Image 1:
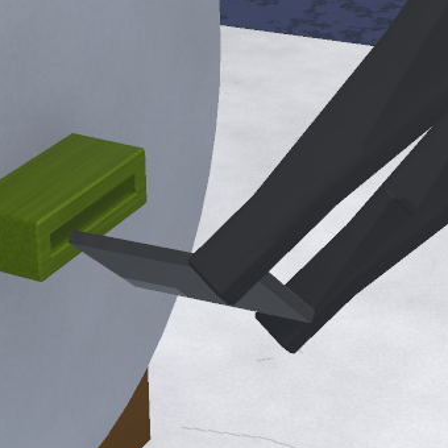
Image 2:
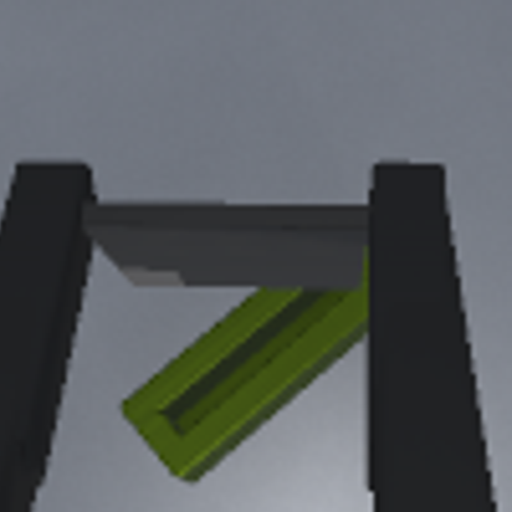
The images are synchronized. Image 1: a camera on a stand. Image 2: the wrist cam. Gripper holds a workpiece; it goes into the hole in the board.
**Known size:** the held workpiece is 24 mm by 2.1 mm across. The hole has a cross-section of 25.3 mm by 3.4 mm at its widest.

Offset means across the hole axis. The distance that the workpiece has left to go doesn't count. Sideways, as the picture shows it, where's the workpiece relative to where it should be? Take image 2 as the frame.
Too far left

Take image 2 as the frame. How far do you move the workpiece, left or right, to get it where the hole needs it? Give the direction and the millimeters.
1.7 mm right

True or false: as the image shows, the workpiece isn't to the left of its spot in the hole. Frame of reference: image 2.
False

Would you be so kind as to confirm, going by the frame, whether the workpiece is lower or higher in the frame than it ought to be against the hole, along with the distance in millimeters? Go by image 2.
Higher, 6.6 mm

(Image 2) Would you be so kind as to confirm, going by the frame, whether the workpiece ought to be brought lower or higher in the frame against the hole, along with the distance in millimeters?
Lower, 6.6 mm

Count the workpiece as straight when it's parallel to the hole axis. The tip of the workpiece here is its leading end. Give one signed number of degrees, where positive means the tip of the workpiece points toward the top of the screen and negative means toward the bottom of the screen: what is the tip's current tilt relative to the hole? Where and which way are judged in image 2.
2.1

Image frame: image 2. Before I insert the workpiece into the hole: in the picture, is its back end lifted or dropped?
Dropped

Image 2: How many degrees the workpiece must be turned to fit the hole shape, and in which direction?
41.6° counterclockwise

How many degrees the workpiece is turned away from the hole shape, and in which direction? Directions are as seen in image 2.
41.6° clockwise

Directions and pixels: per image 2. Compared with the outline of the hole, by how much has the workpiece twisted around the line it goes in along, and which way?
Clockwise, 41.6°.
